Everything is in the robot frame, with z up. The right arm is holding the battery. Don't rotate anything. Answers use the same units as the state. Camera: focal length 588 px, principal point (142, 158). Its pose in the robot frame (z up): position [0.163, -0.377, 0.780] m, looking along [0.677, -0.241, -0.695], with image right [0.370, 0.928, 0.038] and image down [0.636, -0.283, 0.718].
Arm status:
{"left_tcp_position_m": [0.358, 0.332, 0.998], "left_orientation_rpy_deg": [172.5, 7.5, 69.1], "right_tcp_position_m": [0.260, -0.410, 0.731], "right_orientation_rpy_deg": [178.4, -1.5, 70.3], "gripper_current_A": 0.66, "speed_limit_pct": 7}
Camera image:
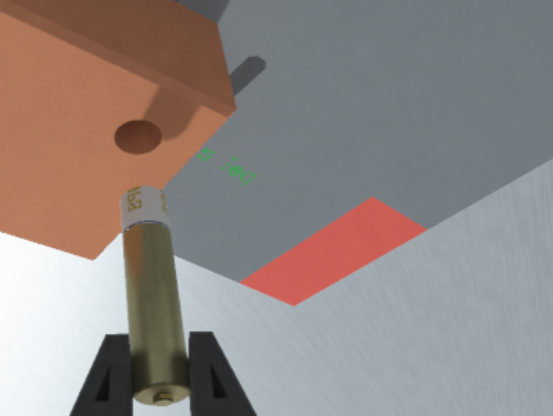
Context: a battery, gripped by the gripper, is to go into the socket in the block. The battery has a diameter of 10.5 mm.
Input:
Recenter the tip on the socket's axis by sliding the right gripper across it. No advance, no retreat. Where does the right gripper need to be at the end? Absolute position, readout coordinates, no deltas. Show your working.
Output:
Now at [0.260, -0.410, 0.731]
Move by [-0.009, 0.003, 0.000]
x: 0.260 - 0.009 = 0.251
y: -0.410 + 0.003 = -0.407
z: 0.731 + 0.000 = 0.731
Final answer: [0.251, -0.407, 0.731]
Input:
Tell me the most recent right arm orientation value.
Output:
[178.4, -1.5, 70.3]
